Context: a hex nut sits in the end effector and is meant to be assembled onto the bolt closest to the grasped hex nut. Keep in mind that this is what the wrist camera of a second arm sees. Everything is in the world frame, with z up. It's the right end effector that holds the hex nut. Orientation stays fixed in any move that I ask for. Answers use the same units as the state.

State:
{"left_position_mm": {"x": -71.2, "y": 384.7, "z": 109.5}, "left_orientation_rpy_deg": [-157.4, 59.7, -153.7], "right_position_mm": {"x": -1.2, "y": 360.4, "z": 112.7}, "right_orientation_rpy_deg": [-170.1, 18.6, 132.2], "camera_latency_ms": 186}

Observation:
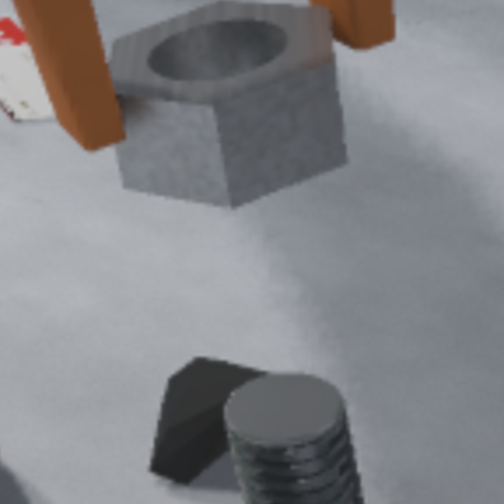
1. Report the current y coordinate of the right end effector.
360.4 mm
